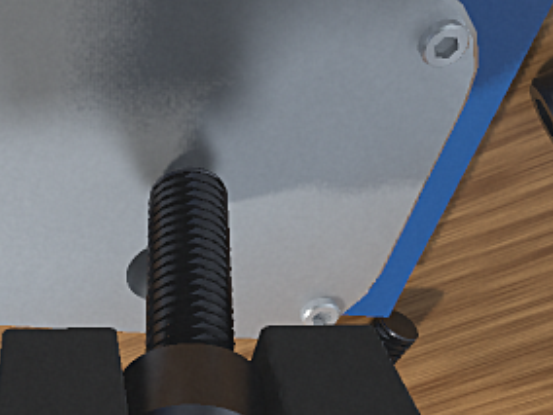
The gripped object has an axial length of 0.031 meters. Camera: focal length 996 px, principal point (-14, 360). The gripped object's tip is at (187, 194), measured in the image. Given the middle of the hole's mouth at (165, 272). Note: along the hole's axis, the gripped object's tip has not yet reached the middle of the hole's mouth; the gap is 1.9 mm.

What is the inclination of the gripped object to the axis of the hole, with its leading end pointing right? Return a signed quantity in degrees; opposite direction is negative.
10
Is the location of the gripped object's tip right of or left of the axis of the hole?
right
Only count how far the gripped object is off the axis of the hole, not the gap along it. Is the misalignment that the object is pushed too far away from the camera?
No
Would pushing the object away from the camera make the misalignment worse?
No
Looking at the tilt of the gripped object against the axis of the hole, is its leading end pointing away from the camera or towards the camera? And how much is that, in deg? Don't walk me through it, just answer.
towards, 4°
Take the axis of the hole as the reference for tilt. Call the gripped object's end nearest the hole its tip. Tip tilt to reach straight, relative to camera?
4° away from the camera.
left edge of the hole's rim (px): (127, 282)
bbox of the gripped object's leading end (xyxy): [149, 165, 226, 221]
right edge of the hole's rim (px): (204, 262)
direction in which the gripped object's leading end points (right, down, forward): [0.11, -0.79, 0.60]
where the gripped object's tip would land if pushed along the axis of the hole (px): (184, 183)
